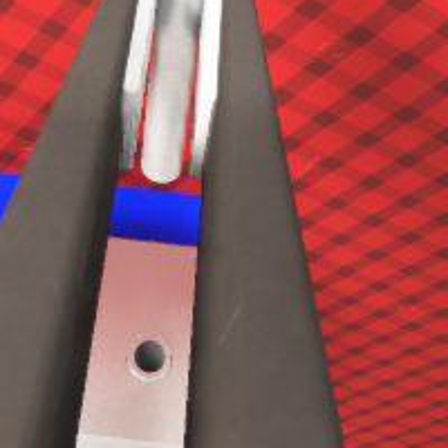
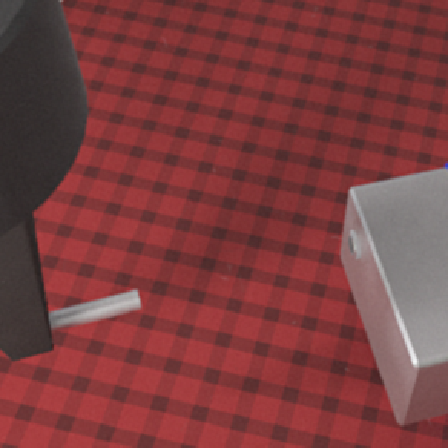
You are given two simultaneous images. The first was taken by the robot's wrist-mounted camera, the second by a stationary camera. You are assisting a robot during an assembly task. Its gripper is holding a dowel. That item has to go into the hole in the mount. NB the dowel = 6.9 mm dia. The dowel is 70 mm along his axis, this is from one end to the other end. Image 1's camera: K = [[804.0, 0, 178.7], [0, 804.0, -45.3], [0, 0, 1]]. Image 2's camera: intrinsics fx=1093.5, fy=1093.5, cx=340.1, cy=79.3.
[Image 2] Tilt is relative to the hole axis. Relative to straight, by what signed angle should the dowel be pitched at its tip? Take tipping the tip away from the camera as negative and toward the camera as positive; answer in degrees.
-4°

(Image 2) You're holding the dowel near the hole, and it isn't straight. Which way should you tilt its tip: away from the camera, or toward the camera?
away

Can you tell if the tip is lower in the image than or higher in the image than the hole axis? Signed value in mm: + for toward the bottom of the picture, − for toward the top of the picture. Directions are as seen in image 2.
2.2

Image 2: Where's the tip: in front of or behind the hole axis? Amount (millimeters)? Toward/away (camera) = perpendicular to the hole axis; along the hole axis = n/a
0.1 mm in front
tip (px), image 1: (161, 165)
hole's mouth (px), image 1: (149, 356)
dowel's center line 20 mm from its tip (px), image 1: (170, 84)
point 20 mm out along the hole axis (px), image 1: (154, 319)
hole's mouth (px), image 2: (351, 245)
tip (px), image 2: (139, 299)
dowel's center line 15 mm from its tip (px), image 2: (96, 310)
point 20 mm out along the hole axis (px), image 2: (298, 257)
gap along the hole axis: 77.8 mm
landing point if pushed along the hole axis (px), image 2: (352, 251)
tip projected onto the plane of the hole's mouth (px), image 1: (141, 351)

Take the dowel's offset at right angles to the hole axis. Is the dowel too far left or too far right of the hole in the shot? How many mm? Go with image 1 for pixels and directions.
Left, 2.0 mm

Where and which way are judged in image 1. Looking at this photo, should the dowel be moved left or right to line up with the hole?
It should be moved right.
